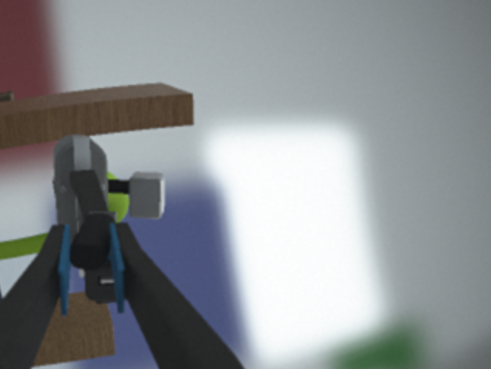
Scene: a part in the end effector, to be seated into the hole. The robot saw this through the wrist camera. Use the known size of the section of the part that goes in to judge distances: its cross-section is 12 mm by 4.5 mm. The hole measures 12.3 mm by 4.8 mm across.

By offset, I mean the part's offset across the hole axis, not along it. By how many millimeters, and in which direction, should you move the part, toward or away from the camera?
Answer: 33 mm away from the camera
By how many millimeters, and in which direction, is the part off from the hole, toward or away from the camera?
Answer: 33 mm toward the camera
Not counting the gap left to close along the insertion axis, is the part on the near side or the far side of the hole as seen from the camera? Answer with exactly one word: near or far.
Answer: near
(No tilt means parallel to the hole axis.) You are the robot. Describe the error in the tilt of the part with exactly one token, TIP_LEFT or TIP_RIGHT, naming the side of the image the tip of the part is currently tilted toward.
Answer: TIP_RIGHT
